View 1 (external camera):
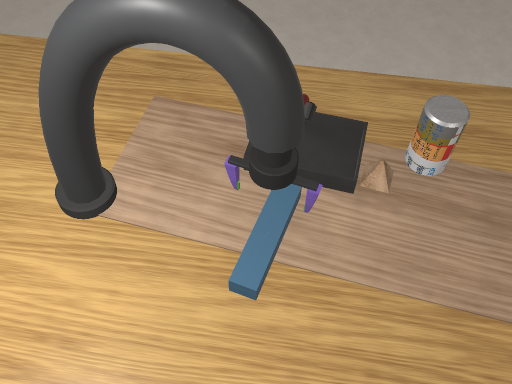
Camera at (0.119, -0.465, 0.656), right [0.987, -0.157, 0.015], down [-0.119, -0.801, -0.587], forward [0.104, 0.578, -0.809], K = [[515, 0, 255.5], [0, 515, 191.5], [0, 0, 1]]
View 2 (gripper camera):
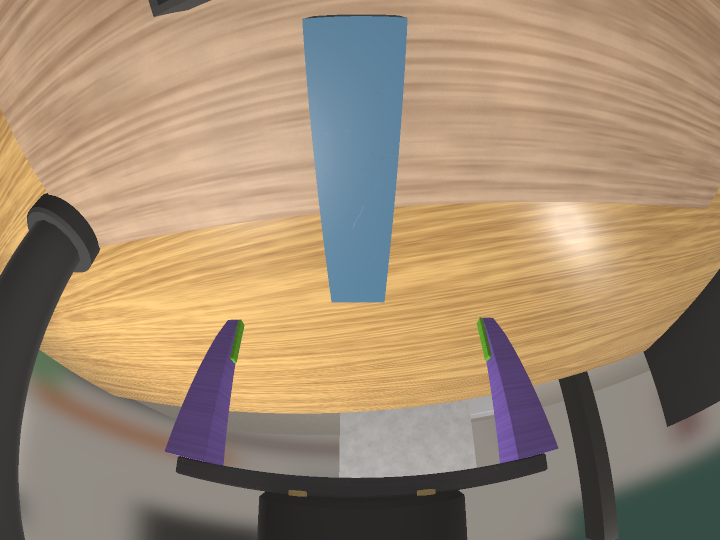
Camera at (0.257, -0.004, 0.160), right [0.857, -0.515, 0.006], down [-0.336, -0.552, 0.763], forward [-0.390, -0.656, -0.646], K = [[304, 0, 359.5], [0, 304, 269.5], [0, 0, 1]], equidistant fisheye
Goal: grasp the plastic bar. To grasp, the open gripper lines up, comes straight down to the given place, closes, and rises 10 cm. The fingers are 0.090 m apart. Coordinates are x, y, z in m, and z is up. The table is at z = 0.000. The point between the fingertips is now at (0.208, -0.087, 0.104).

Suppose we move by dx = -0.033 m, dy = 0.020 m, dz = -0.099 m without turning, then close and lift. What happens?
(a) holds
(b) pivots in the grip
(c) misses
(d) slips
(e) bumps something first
e

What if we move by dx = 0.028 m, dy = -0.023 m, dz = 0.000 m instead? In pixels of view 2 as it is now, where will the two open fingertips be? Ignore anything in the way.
(336, 331) and (545, 322)

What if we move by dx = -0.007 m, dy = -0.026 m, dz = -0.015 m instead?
(281, 324) and (468, 321)

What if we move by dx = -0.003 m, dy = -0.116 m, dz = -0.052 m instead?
(376, 331) and (490, 326)

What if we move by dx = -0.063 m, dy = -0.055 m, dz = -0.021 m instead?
(250, 355) and (390, 358)

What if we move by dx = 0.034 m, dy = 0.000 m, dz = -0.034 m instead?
(320, 226) and (529, 229)

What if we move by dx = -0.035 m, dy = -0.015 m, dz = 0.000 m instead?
(222, 353) and (410, 356)

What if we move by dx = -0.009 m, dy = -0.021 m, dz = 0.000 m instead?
(266, 348) and (468, 346)

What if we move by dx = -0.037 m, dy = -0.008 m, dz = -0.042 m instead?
(227, 278) and (393, 278)
